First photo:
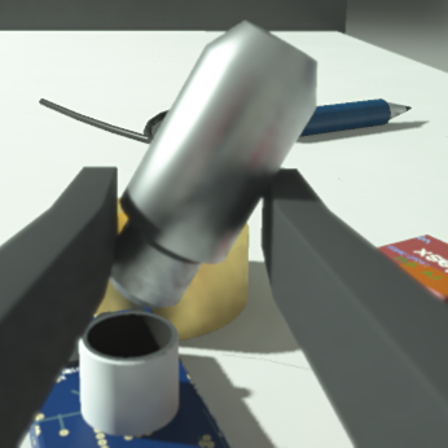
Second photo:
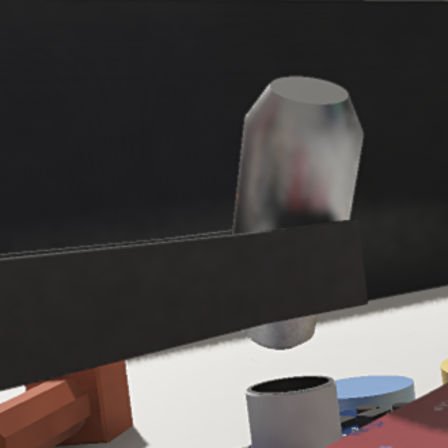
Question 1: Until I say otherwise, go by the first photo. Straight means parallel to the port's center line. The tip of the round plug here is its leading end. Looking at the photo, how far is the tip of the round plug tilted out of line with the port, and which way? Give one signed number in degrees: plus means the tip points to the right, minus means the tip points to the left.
-28°

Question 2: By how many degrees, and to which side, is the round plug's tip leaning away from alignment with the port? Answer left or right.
28 degrees, left

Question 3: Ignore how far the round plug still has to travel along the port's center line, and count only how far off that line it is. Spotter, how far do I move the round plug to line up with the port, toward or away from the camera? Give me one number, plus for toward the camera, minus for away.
-3.0 mm

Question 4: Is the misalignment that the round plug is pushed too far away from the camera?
No

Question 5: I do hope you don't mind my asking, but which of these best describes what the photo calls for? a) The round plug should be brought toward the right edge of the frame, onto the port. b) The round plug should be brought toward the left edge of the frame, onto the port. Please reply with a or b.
b

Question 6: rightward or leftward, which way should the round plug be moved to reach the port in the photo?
leftward

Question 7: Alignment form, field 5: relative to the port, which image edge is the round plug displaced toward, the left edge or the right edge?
Right edge
